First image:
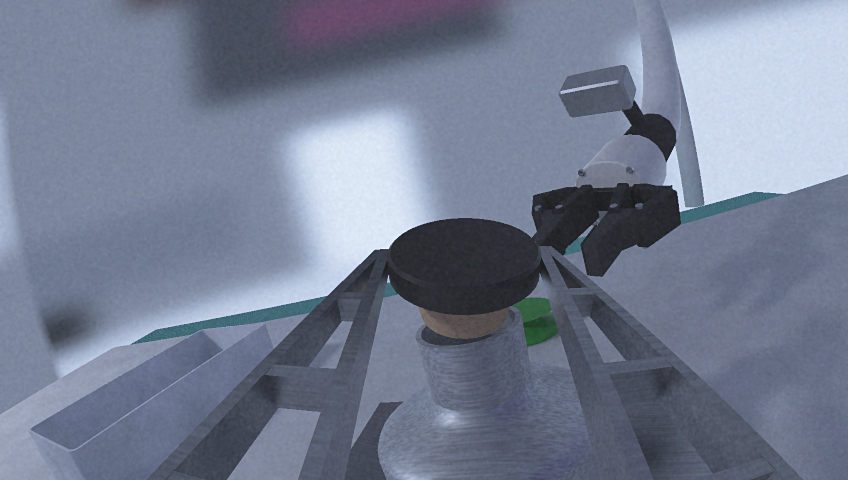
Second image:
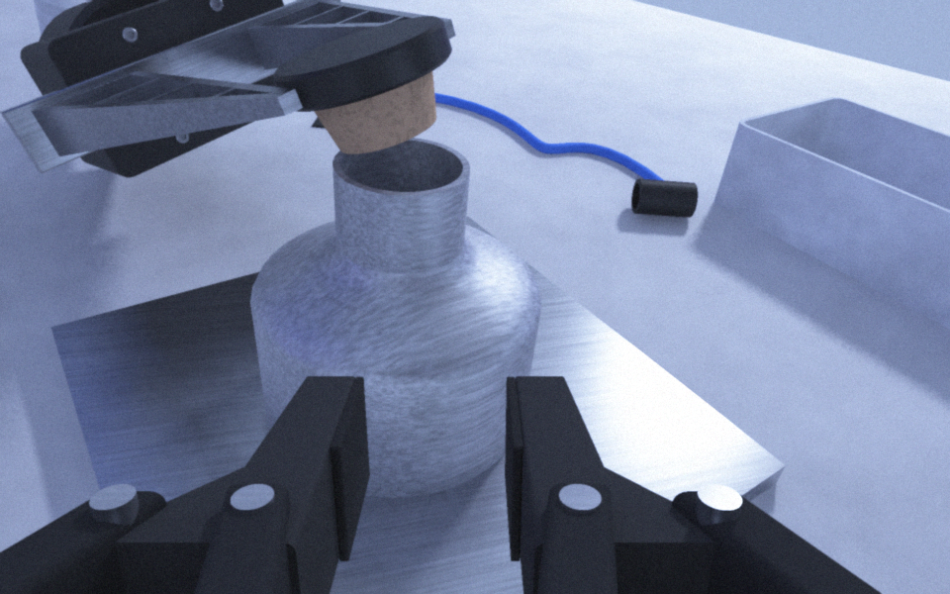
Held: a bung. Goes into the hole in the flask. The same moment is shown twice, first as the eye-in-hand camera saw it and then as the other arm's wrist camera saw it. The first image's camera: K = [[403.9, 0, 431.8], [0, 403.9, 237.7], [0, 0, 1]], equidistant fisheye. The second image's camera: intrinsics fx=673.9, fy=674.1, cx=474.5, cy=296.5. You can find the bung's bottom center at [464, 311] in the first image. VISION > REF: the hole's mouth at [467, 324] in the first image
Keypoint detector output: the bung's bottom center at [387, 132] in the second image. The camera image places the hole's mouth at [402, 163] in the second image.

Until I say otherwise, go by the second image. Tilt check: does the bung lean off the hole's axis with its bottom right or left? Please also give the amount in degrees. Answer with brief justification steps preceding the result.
Bottom at [387, 132]
20 mm back along its center line: [361, 56]
If it were straight, that would be at [388, 55]
The difference has a component of 27.4 px left
At about 4.06 px/mm, that's 27.4 / 4.06 = 6.7 mm
Its rear end leans asin(6.7 / 20) = 20° that way, so its bottom points right
Answer: 20° right
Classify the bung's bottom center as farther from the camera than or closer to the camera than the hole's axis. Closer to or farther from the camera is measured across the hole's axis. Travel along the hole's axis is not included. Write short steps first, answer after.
The second image: bottom at [387, 132], hole at [402, 163]
The first image: bottom at [464, 311], hole at [467, 324]
Let g be the gap along the axis, d the offset away from the second image's camera, and s the offset to the right in the second image
s ≈ -3.9 mm
In the second image it looks 8.1 mm out along the axis: 0.91 g + 0.42 d = 8.1
In the first image it looks 4.1 mm out along the axis: 0.94 g - 0.26 d + 0.24 s = 4.1
Solving: g = 6.7 mm, d = 4.8 mm
Answer: Farther
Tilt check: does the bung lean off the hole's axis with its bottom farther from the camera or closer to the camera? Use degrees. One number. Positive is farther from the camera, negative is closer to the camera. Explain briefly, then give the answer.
If it were straight, the bung would be seen about 68° from end-on
It's seen about 75° from end-on
Its rear end leans 75 - 68 = 7° farther from the camera, so its bottom points closer to the camera
Answer: -7
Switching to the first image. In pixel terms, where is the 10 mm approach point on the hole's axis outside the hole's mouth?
[461, 296]
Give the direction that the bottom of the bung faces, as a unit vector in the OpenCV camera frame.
[0.04, 0.90, 0.43]
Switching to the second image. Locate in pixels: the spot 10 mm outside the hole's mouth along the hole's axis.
[402, 127]
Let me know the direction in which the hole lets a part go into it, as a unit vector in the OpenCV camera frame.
[-0.08, 0.81, 0.58]
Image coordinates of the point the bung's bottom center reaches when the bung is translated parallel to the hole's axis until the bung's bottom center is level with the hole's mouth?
[387, 155]
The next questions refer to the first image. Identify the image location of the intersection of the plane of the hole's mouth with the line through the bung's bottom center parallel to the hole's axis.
[468, 330]
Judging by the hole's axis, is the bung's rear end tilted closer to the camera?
Yes
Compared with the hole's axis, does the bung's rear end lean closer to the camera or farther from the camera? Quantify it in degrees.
18° closer
